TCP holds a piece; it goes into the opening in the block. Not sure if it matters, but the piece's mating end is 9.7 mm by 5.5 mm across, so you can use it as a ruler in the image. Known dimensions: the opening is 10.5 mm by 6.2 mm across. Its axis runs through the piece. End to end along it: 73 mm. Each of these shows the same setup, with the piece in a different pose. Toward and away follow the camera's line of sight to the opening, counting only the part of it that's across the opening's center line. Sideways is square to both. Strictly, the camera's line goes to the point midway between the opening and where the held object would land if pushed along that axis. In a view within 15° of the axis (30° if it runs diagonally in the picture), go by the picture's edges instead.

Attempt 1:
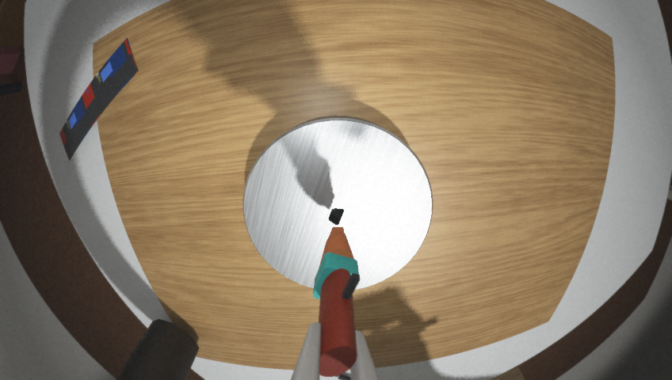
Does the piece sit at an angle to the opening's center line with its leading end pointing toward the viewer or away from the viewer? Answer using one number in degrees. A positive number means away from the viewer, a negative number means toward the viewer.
0
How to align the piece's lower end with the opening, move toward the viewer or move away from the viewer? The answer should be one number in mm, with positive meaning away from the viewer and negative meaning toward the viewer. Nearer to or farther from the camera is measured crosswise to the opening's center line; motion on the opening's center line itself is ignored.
0
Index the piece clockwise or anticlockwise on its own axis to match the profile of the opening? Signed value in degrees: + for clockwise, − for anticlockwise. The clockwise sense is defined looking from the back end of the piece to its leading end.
0
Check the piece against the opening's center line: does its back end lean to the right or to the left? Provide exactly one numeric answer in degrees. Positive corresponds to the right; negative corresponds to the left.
0
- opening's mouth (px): (335,215)
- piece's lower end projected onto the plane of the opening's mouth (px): (335,215)
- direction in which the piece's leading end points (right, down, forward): [0.00, -0.35, 0.94]

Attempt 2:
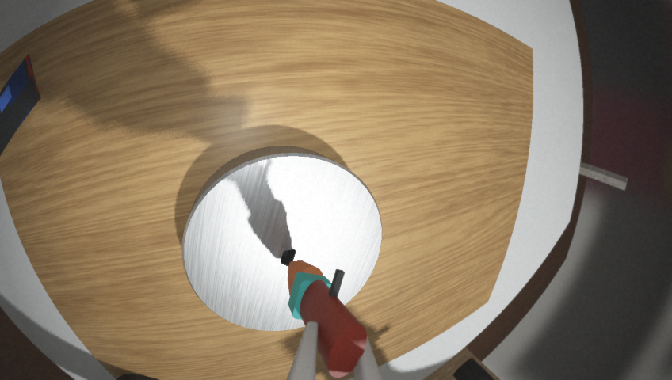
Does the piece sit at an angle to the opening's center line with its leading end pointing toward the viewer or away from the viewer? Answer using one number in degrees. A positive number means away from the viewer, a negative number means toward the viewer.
16
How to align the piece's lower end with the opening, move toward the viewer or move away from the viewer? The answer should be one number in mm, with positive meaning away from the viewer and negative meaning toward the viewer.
-4
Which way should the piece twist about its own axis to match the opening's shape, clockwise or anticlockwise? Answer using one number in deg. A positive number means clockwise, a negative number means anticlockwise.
-3
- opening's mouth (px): (287,257)
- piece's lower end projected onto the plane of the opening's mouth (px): (290,262)
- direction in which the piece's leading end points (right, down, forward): [-0.35, -0.03, 0.94]

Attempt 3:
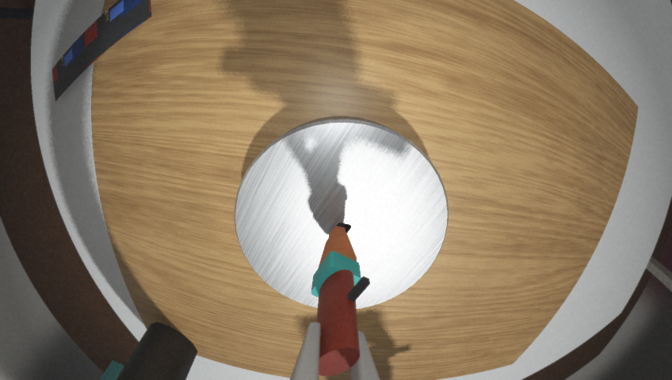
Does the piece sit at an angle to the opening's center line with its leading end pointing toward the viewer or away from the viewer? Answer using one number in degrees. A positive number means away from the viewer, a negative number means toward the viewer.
0
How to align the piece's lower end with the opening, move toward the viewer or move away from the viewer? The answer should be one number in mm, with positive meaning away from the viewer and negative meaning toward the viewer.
0
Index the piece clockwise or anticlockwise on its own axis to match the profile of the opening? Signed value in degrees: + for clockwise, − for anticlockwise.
2
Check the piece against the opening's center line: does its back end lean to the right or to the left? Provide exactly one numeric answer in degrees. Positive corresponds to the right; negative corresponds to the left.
0
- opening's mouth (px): (340,231)
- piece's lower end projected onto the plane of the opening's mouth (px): (336,231)
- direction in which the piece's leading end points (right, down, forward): [0.00, -0.35, 0.94]

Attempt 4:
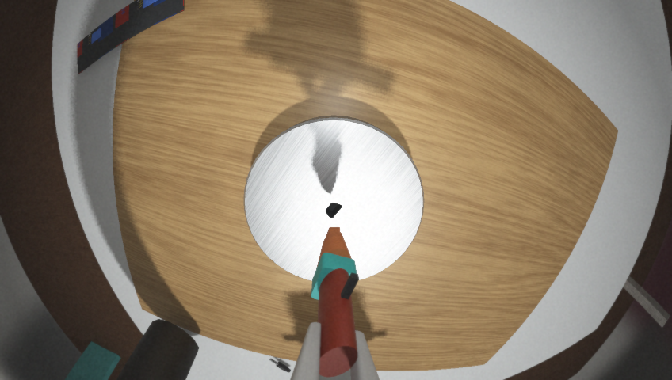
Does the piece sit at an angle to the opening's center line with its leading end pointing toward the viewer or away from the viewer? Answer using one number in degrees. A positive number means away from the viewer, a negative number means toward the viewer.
0
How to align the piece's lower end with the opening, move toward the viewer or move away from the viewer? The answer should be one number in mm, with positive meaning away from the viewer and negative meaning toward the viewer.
0
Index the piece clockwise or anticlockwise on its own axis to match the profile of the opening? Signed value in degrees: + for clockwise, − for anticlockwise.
18
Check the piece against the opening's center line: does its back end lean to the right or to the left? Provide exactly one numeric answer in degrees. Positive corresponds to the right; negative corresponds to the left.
2
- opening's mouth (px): (332,209)
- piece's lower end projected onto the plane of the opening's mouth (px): (332,209)
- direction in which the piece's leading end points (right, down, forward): [-0.03, -0.34, 0.94]

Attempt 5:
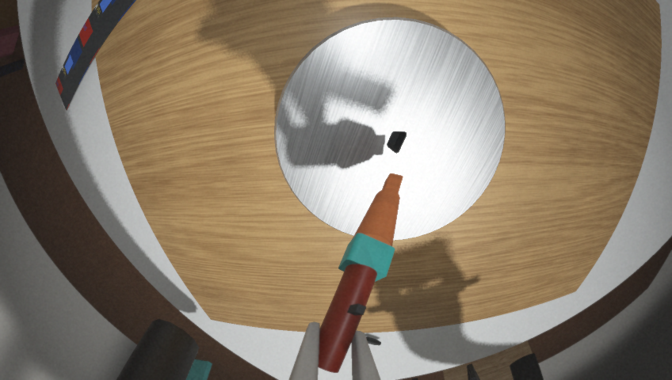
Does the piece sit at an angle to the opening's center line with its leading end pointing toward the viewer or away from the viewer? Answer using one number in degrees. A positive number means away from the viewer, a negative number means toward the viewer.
-15
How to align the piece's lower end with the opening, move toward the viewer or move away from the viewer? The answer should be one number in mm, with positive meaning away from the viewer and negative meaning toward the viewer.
-8
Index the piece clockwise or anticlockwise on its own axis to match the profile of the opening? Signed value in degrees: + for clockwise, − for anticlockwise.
2
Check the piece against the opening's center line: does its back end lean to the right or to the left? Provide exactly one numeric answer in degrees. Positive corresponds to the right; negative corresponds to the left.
-29
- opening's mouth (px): (396,140)
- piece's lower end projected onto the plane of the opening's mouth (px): (387,160)
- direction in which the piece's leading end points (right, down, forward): [0.37, -0.78, 0.51]

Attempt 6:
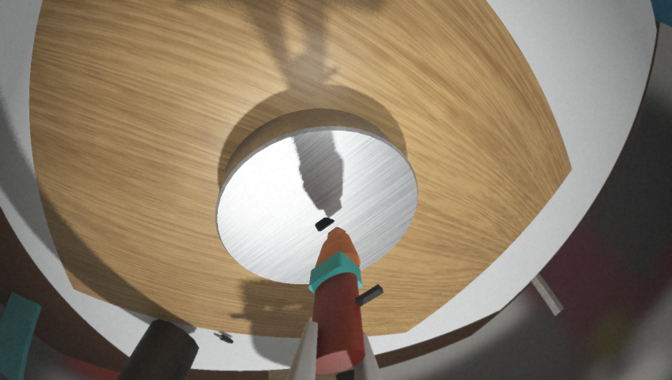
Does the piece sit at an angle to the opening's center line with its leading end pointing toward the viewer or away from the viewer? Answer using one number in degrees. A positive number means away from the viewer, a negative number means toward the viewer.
19
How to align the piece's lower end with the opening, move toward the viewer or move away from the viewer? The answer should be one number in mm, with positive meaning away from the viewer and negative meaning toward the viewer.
2
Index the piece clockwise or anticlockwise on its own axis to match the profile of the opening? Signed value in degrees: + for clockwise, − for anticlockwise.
3
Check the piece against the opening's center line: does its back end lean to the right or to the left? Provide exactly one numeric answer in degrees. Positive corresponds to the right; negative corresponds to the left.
-9
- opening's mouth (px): (323,223)
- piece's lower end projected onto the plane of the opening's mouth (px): (331,219)
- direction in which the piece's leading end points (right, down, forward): [0.00, -0.35, 0.94]

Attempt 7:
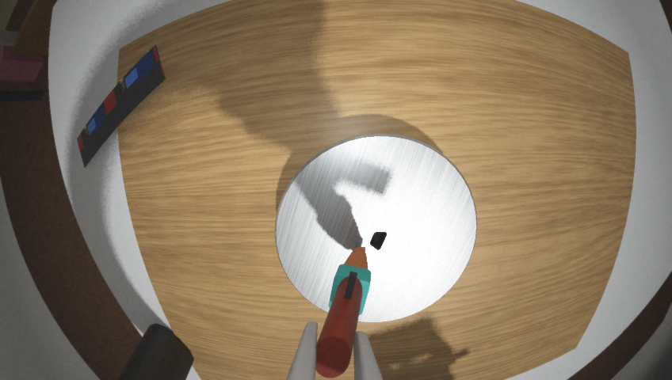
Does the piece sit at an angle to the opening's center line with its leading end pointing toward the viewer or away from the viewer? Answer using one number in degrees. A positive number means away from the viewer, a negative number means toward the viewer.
4
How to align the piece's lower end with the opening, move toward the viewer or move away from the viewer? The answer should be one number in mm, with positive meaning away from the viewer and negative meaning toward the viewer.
-4
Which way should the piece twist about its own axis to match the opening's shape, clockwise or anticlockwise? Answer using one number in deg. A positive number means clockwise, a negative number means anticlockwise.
10
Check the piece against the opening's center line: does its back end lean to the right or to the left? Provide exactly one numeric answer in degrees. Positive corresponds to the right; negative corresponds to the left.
-6
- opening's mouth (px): (377,239)
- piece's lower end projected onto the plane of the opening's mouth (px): (358,249)
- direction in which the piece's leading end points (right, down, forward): [0.18, -0.16, 0.97]

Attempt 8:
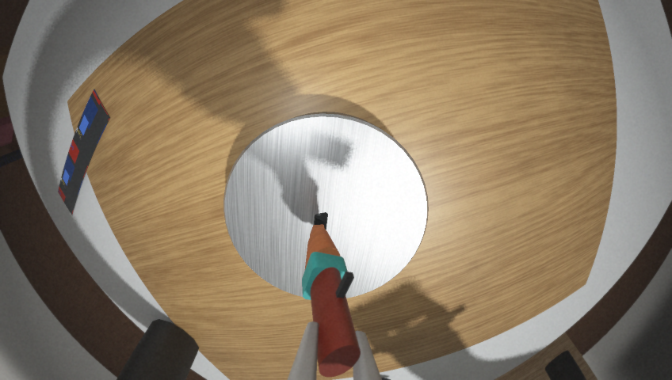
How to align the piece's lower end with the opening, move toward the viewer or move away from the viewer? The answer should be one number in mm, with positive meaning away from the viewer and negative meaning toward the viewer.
-1
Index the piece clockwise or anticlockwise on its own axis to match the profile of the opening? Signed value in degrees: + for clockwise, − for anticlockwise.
-12
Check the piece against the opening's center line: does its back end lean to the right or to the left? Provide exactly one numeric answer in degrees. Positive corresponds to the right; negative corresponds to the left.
9
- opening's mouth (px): (320,221)
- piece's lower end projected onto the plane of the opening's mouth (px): (317,222)
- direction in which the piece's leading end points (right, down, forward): [-0.15, -0.36, 0.92]
